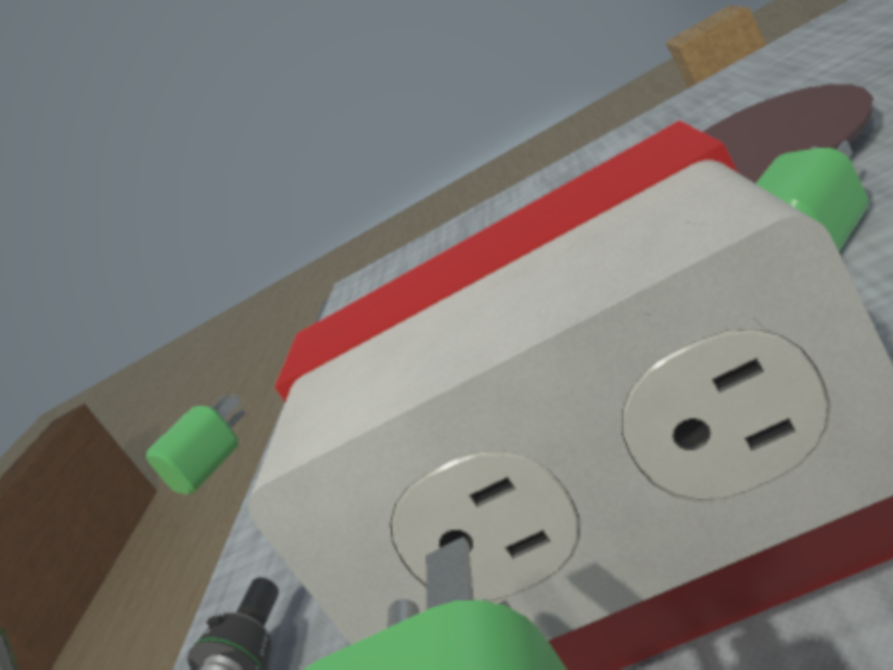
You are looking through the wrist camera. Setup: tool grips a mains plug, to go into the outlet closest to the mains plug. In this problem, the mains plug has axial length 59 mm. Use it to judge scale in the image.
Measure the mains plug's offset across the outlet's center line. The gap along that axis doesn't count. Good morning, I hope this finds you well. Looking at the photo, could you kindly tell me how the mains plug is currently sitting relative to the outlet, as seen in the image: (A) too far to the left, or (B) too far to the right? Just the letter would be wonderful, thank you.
A

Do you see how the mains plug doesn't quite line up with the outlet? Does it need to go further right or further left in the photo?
It needs to go further right.

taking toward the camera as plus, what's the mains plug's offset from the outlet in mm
+6 mm
